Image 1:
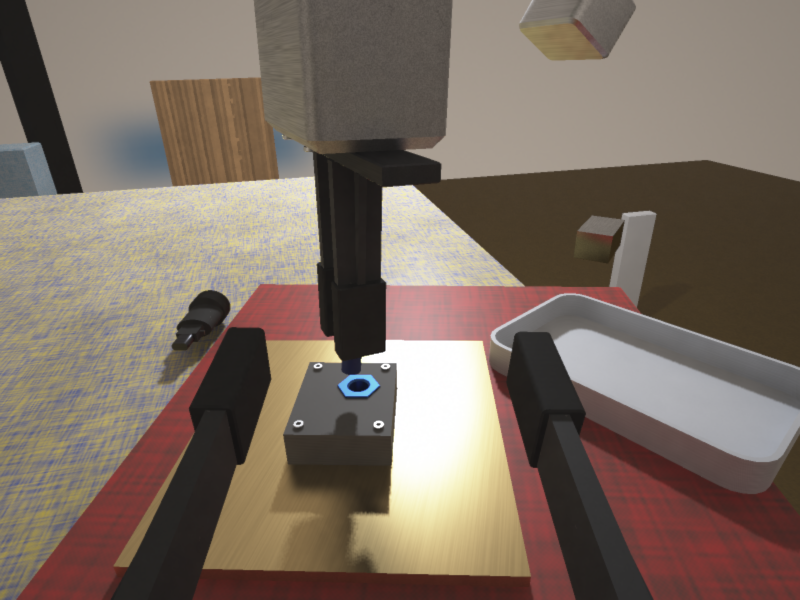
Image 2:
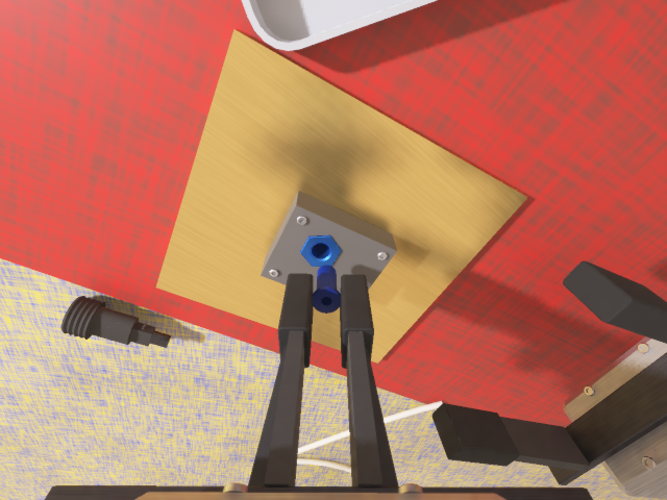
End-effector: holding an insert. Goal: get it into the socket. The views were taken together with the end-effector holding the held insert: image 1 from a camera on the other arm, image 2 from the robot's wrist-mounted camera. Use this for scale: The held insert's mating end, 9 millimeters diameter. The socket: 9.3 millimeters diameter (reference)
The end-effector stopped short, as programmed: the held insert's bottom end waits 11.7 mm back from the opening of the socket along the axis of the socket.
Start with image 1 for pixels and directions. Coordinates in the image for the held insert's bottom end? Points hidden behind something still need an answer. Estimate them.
(351, 369)

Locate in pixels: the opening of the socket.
(358, 385)

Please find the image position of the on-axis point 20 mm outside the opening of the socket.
(356, 349)

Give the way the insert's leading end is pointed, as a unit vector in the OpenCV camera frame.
[-0.10, 0.92, 0.39]

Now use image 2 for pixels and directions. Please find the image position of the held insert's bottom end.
(326, 273)

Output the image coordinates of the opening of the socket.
(320, 252)

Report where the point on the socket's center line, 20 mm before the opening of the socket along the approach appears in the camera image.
(320, 277)

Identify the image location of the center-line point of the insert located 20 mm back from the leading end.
(326, 296)

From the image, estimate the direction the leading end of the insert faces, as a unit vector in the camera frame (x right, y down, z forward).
[-0.02, -0.45, 0.89]

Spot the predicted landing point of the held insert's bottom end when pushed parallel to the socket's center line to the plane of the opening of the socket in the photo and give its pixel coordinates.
(326, 259)

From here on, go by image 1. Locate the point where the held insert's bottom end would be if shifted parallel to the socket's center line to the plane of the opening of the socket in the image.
(352, 390)

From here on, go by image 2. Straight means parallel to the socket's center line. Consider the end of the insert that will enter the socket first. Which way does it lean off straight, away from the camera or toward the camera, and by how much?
Away from the camera, 7°

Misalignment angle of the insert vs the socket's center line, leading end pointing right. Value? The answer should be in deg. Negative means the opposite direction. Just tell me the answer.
0

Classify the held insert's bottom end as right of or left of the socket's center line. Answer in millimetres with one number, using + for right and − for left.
3.1

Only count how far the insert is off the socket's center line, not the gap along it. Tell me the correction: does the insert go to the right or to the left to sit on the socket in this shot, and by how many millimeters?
To the left, 3.1 millimeters

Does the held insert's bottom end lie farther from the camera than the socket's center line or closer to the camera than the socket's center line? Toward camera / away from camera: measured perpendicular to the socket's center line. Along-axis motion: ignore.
Farther

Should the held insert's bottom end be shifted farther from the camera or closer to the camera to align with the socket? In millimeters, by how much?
Closer, 4.1 mm

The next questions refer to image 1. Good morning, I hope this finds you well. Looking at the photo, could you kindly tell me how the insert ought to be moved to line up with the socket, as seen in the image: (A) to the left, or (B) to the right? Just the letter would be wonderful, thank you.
B
